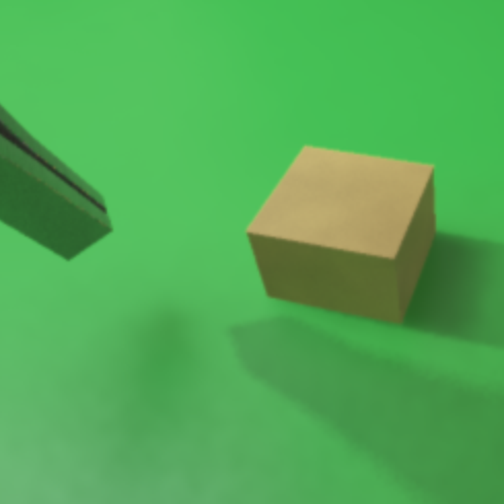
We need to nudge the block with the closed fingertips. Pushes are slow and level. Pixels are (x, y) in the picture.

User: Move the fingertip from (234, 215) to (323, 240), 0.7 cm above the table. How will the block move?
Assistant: It slides along with almost no turn.
